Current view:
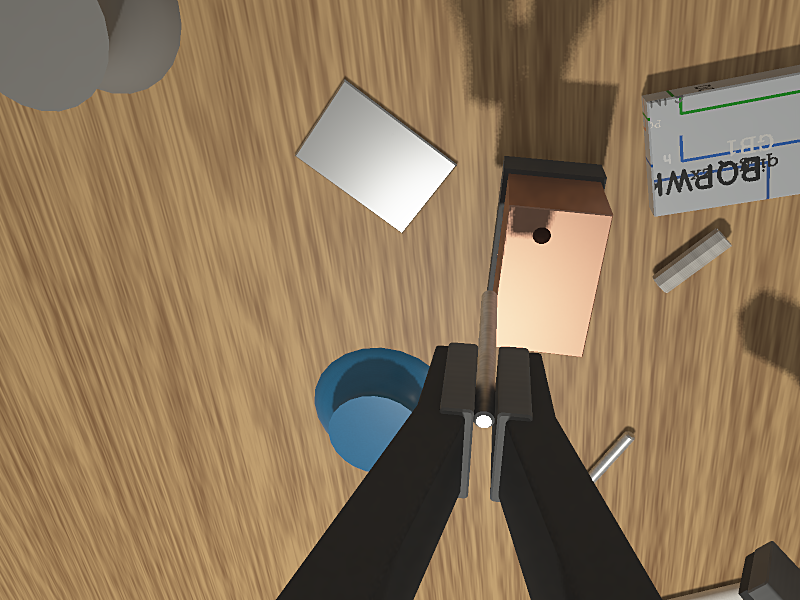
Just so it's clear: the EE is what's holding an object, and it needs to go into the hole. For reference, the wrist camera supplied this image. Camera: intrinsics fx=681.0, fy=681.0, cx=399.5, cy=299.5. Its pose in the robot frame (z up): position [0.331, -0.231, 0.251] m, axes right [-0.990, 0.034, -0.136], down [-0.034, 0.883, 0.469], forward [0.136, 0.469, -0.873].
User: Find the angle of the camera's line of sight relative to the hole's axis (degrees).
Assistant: 23
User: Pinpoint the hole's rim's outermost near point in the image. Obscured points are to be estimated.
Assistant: (541, 227)
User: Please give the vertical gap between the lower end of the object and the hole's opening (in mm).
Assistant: 3.0
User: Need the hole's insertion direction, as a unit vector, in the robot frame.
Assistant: [0.00, 0.00, -1.00]
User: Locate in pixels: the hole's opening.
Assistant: (541, 235)
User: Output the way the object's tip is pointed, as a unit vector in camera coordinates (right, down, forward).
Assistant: [0.14, -0.47, 0.87]
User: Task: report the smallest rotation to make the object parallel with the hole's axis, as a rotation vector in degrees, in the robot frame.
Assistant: [0, 0, 0]
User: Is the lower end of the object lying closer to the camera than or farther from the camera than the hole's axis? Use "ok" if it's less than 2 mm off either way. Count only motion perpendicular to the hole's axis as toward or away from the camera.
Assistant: Farther
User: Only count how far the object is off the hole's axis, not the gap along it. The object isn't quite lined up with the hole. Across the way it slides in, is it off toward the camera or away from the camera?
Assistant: away
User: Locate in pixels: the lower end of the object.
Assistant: (489, 296)
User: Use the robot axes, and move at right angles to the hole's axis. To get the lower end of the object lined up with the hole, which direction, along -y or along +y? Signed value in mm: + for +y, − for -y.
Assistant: -20.6
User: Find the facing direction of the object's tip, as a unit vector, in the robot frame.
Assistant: [0.00, 0.00, -1.00]
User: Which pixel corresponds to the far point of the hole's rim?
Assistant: (541, 244)
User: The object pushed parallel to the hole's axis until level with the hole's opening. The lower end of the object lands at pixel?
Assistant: (489, 292)
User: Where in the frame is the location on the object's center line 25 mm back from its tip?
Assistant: (487, 335)
